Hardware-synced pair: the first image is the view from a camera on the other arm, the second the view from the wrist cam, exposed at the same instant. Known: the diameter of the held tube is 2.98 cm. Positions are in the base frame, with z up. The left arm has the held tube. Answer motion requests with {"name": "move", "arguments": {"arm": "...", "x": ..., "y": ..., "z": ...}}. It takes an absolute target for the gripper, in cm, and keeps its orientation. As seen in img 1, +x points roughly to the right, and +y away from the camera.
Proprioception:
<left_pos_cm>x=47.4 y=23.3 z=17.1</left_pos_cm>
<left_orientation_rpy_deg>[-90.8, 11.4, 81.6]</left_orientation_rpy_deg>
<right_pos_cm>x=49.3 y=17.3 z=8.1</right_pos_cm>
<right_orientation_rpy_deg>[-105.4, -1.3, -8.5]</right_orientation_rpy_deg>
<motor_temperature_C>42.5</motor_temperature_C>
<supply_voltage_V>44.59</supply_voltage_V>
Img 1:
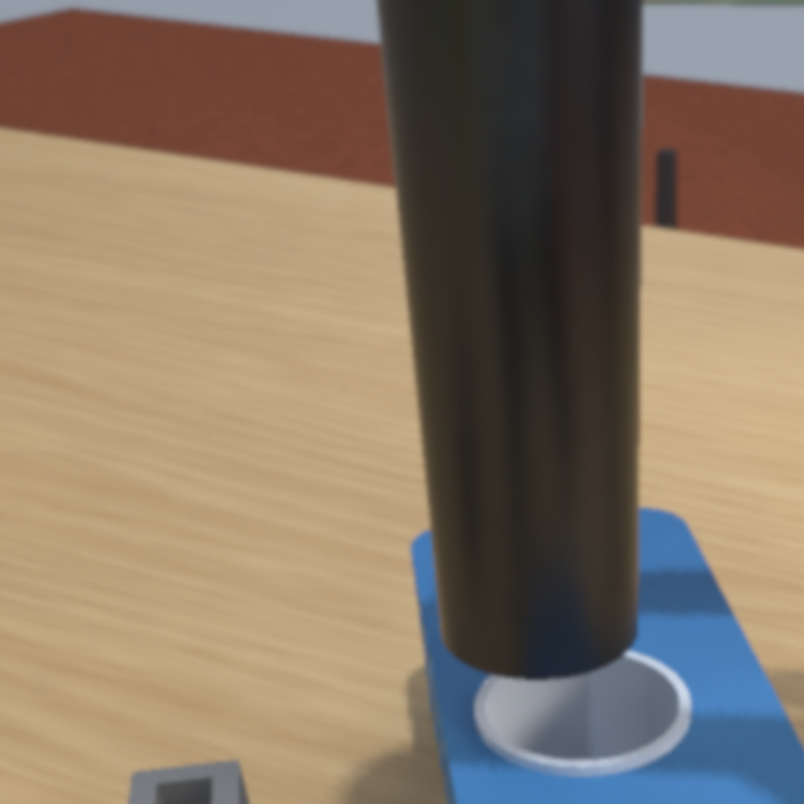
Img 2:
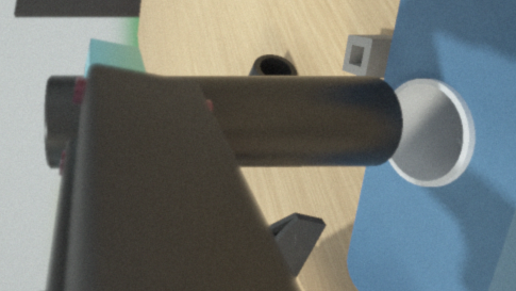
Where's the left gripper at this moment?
x=47.4 y=23.3 z=17.1
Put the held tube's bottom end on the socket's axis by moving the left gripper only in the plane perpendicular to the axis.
{"name": "move", "arguments": {"arm": "left", "x": 48.0, "y": 23.2, "z": 17.1}}
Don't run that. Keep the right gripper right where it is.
{"name": "move", "arguments": {"arm": "right", "x": 49.3, "y": 17.3, "z": 8.1}}
